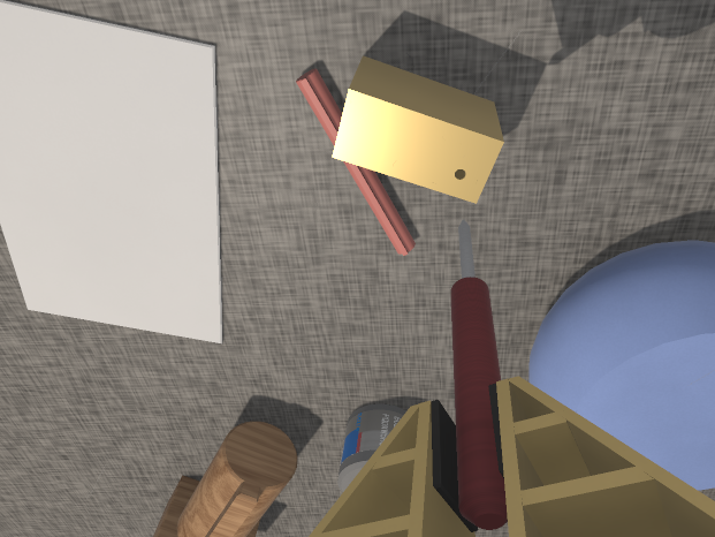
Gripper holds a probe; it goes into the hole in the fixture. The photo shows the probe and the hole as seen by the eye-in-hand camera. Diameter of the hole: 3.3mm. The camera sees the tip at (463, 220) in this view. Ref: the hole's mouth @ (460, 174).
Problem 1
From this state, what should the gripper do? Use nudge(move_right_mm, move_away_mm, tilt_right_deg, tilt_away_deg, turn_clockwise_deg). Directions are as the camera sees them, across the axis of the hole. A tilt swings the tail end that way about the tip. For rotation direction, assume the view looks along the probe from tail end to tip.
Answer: nudge(0.0, 0.1, 0, 0, 0)
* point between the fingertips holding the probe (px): (479, 417)
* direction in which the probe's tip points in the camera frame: [0.05, -0.63, 0.78]
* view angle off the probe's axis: 29 degrees
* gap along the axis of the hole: 28.1 mm
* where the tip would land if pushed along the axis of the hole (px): (460, 174)
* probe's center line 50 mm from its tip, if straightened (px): (473, 351)
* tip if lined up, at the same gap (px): (463, 220)
